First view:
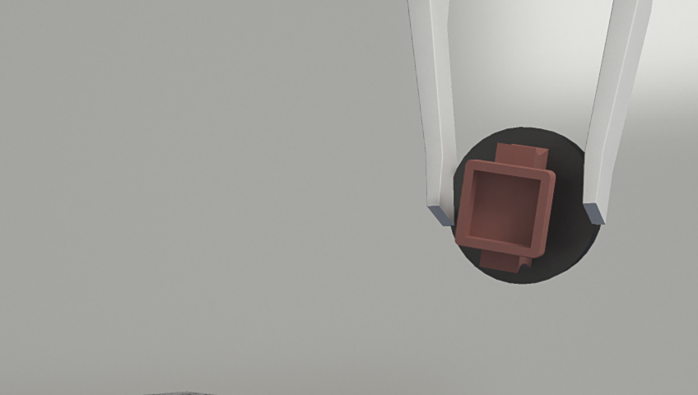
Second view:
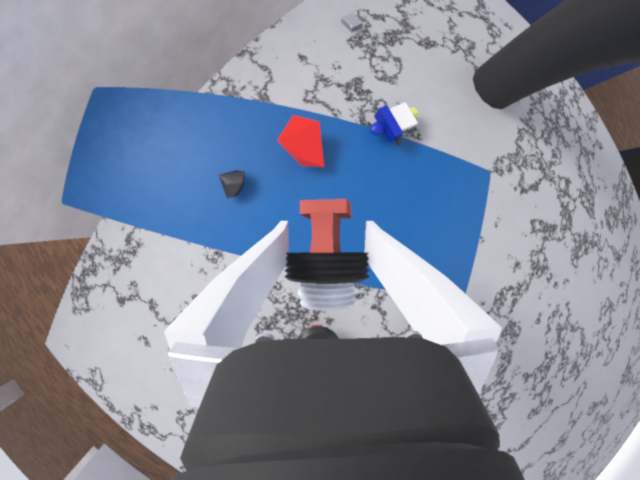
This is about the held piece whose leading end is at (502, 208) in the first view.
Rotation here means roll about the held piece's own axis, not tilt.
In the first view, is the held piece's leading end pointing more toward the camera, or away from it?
Toward
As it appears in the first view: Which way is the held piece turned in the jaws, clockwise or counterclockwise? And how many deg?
10.0° clockwise
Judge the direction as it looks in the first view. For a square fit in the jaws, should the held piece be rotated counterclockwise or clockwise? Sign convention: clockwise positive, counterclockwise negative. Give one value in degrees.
-10.0
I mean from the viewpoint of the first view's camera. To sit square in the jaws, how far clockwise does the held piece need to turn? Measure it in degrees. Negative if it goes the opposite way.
-10.0
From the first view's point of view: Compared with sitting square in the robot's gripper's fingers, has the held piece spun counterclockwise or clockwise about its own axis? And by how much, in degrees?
10.0° clockwise
